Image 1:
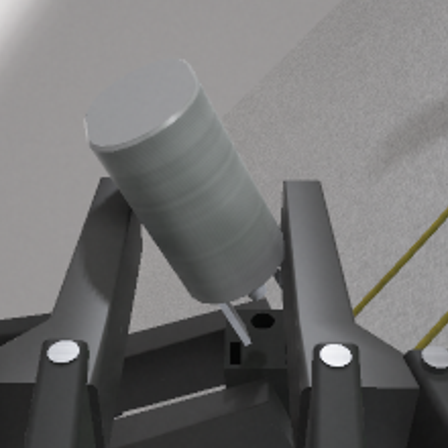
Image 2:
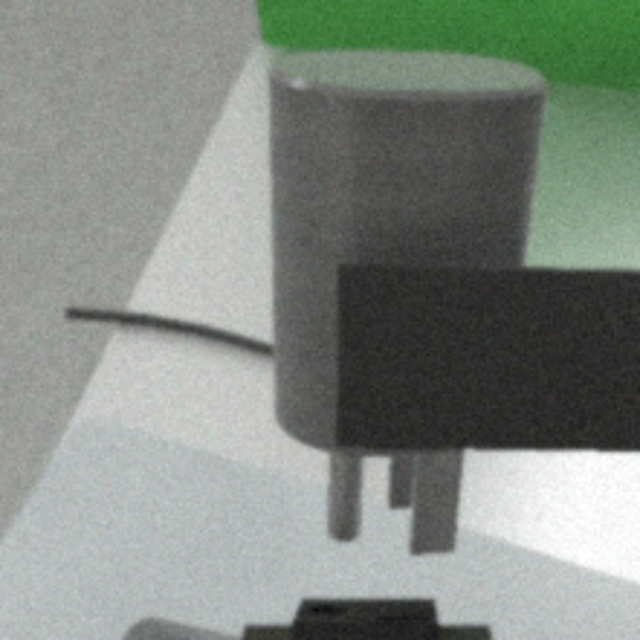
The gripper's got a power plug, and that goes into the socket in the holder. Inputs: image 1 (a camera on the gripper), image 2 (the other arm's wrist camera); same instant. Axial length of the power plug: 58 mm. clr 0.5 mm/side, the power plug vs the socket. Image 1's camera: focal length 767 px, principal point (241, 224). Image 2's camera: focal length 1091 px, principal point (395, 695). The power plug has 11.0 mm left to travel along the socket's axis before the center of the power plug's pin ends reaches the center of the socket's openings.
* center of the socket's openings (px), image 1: (263, 337)
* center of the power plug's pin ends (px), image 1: (265, 308)
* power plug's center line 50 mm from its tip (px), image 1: (158, 132)
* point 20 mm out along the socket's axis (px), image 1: (262, 270)
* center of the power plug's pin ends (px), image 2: (384, 532)
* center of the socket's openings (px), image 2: (367, 609)
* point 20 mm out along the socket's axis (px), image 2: (366, 467)
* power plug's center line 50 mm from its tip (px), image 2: (405, 147)
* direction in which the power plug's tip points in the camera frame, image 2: [-0.05, 0.77, 0.63]
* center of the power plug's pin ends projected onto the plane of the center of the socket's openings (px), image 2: (384, 608)
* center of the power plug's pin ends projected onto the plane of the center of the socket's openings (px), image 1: (265, 345)

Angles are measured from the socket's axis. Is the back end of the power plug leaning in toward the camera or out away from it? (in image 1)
toward

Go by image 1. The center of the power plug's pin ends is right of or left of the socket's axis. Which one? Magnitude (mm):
right, 0.6 mm

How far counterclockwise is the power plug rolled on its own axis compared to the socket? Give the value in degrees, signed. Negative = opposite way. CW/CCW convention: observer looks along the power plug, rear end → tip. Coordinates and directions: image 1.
15

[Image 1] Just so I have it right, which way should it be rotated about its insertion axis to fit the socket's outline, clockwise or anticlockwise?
Clockwise

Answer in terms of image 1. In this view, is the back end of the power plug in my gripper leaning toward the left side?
Yes

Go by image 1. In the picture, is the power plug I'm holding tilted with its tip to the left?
No

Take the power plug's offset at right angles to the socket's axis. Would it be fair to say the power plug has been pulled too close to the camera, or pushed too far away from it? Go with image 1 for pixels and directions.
pulled

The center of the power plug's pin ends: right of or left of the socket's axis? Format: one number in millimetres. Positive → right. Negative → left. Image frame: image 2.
2.6

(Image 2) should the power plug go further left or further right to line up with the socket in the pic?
further left
